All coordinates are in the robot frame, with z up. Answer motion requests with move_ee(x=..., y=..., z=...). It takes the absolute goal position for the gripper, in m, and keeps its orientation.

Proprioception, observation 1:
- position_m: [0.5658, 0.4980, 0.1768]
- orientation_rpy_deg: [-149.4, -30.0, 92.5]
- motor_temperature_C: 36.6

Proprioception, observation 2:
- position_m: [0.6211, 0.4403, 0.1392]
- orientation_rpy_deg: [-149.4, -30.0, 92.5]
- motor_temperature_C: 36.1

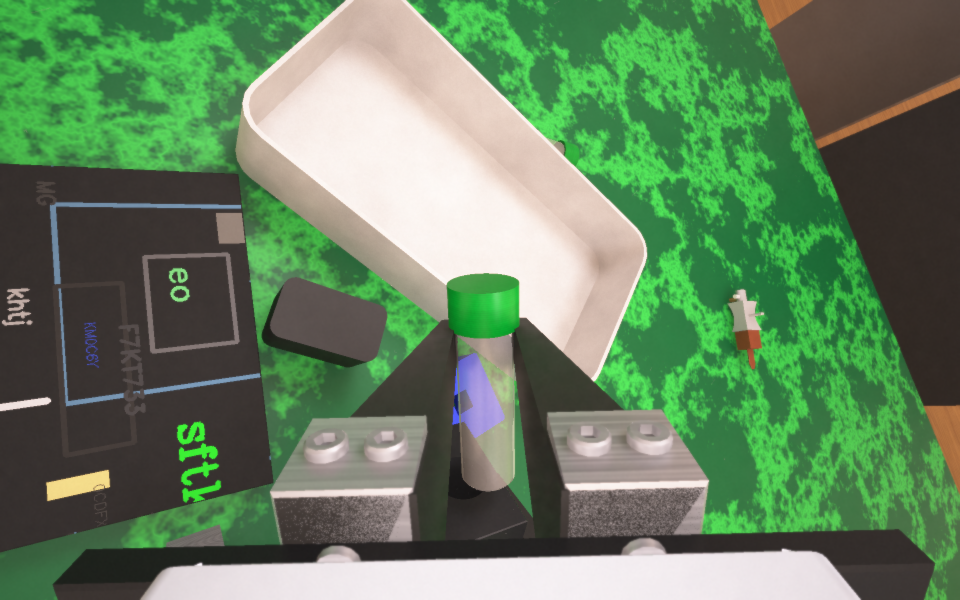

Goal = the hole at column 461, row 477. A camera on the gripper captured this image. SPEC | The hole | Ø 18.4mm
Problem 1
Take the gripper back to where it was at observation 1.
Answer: move_ee(x=0.5658, y=0.4980, z=0.1768)

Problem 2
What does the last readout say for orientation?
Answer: [-149.4, -30.0, 92.5]
